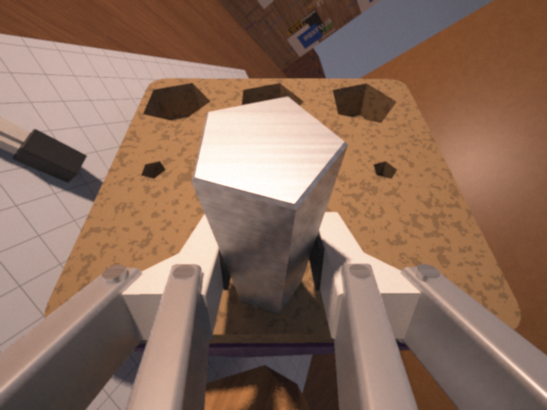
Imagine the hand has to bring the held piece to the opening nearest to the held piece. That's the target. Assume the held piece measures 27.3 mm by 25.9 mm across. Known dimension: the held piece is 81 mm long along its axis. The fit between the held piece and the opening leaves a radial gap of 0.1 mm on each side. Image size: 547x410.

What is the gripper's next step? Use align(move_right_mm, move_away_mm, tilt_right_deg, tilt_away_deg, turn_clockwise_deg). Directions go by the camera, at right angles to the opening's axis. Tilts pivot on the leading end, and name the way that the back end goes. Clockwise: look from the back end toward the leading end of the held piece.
align(0.0, 0.1, 0, 0, 0)
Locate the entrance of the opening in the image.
(268, 281)
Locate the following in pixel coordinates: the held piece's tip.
(268, 281)
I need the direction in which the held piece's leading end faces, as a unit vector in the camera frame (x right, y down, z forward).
[-0.01, 0.55, 0.83]
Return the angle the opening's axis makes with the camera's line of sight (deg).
17 degrees
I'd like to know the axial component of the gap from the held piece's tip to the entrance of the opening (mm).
0.2 mm
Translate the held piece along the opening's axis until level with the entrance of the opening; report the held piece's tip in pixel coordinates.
(268, 281)
